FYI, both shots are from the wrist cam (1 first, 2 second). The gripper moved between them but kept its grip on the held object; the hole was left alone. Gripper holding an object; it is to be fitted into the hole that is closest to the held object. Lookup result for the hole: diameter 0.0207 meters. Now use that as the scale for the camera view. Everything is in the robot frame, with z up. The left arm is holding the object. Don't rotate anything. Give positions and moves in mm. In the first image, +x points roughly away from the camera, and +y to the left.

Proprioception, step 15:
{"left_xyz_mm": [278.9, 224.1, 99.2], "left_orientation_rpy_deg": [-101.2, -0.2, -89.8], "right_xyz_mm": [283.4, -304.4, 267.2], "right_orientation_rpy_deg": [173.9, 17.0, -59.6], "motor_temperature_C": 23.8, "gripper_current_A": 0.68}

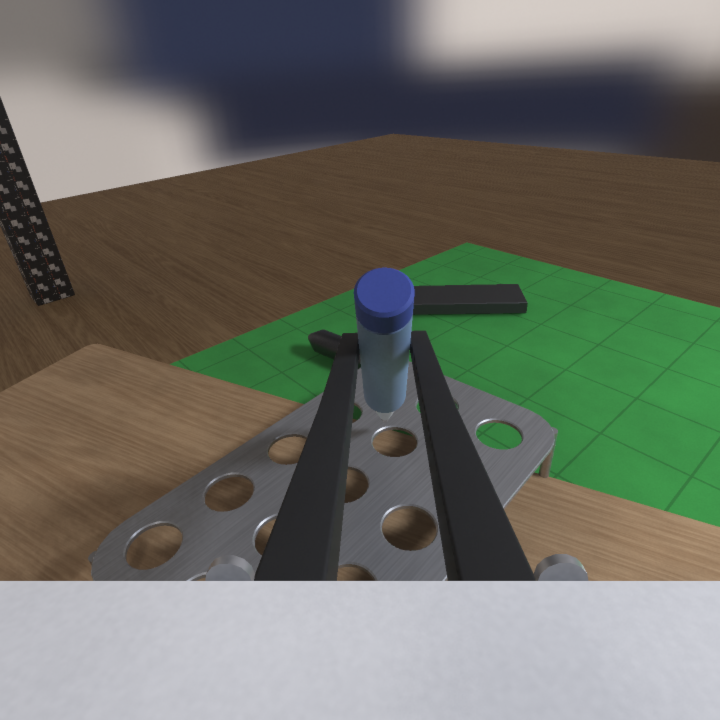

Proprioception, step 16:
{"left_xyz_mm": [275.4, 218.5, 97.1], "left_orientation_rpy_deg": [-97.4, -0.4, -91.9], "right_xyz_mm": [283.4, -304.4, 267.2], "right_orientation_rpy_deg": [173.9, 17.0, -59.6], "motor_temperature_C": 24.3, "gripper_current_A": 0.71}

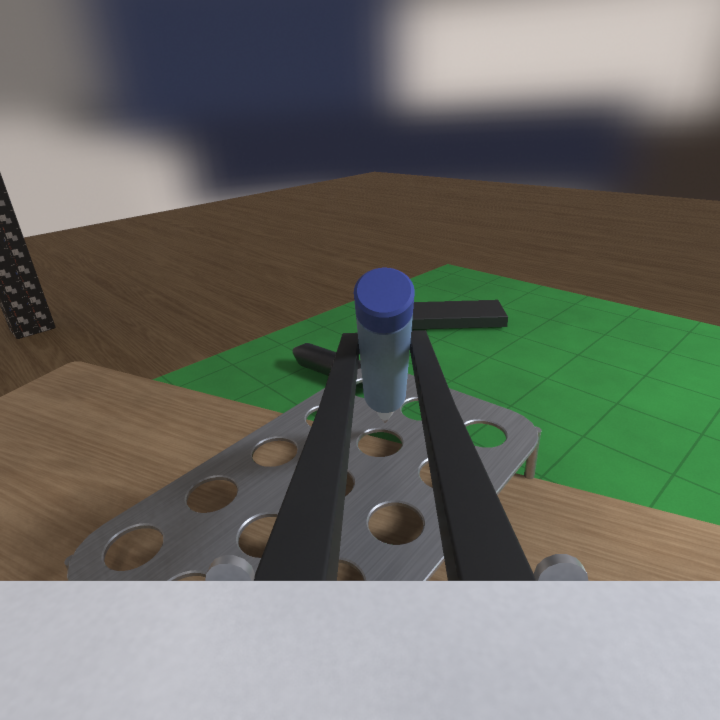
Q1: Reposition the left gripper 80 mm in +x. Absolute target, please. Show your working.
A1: Now at [275.4, 218.5, 97.1]
Move by [80.0, 0.0, 0.0]
x: 275.4 + 80.0 = 355.4
y: 218.5 + 0.0 = 218.5
z: 97.1 + 0.0 = 97.1
Answer: [355.4, 218.5, 97.1]

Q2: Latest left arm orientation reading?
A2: [-97.4, -0.4, -91.9]

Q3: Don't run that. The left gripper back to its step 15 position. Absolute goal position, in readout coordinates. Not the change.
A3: [278.9, 224.1, 99.2]
